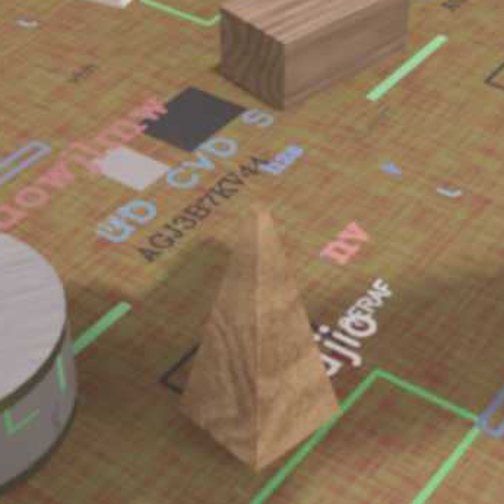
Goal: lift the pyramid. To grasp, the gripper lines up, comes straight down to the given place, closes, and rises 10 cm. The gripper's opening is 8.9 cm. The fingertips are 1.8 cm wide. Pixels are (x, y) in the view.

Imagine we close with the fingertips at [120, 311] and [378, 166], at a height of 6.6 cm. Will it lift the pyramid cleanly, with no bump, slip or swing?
Yes
